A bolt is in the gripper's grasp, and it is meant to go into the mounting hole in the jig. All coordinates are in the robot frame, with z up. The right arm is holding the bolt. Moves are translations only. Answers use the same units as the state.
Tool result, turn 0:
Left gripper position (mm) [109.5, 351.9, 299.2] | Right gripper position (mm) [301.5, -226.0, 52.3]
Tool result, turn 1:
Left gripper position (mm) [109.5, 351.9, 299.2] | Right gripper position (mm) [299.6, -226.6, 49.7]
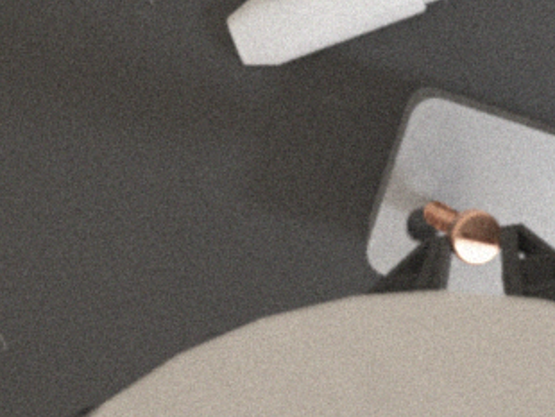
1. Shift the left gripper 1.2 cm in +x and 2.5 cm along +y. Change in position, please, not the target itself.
[12.0, 25.0, 0.0]
